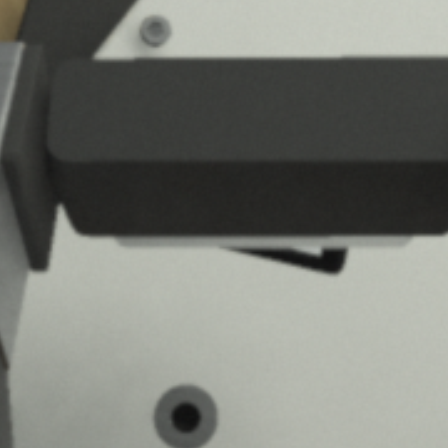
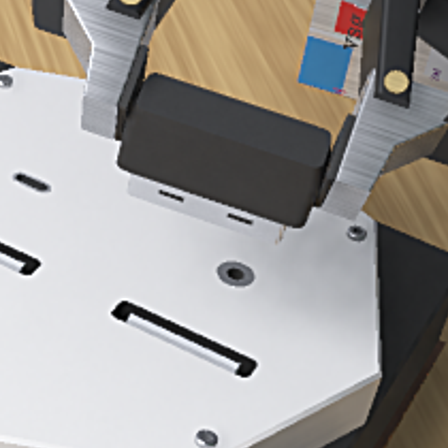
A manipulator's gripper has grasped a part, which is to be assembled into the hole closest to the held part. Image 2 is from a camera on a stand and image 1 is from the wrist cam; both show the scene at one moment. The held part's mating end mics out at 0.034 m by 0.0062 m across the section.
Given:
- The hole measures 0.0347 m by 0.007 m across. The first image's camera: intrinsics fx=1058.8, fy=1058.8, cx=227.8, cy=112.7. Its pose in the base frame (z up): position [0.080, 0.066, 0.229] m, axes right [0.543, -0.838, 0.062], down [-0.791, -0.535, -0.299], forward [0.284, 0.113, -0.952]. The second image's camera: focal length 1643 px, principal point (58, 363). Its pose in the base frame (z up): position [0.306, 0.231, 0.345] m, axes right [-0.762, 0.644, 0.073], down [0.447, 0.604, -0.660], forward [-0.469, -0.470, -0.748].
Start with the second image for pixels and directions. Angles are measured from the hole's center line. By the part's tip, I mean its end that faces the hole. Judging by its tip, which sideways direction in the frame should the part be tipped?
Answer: Right
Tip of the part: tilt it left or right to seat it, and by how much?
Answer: Right by 3°
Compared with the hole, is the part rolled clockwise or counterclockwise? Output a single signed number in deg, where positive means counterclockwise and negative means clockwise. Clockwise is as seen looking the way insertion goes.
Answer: 13
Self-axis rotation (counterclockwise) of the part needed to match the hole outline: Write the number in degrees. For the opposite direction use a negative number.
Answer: -13
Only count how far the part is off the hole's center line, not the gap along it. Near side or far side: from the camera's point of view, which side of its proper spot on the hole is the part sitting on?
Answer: Far side
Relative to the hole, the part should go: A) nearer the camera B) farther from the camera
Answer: A
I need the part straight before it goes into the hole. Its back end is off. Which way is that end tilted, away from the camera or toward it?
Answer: Toward the camera.
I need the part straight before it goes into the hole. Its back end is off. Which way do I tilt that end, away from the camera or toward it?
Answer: Away from the camera.
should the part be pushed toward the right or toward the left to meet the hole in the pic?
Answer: toward the right
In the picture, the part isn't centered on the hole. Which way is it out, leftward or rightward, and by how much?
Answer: Leftward, 1.9 mm
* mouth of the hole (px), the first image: (231, 226)
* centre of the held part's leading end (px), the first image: (262, 221)
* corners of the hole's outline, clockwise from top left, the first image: (121, 175), (352, 231), (342, 278), (109, 221)
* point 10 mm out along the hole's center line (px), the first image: (234, 219)
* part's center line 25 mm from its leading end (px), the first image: (261, 128)
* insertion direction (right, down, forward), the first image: [-0.04, 0.20, 0.98]
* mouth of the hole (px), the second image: (183, 338)
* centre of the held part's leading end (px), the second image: (205, 209)
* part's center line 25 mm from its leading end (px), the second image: (230, 133)
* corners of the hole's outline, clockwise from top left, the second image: (122, 298), (260, 362), (247, 380), (108, 315)
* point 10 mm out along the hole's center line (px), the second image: (192, 305)
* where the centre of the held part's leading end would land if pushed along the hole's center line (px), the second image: (177, 328)
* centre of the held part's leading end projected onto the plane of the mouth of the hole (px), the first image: (246, 245)
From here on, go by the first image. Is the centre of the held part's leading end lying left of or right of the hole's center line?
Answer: right
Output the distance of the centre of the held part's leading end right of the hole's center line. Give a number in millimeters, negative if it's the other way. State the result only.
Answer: 2.1
